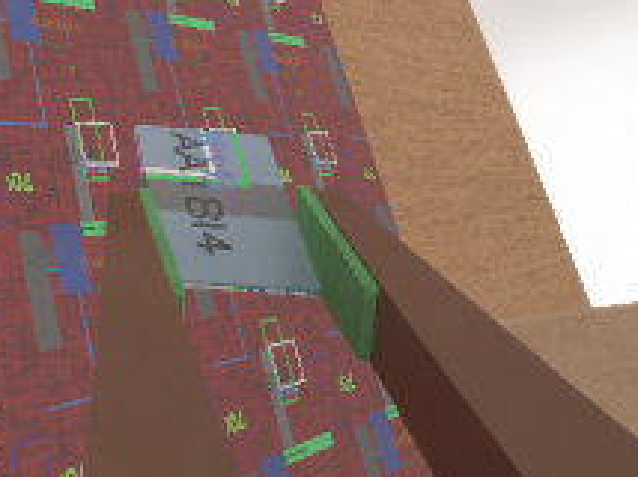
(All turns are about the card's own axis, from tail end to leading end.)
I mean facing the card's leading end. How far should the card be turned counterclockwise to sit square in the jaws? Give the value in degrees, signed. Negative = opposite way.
-8.0

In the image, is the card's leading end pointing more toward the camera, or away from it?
away

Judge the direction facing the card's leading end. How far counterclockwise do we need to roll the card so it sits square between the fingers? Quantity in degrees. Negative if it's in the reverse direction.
-8.0

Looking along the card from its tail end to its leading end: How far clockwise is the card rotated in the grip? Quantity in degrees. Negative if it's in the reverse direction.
+8.0

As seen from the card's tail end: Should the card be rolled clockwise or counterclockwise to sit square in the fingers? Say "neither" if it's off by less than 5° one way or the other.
counterclockwise
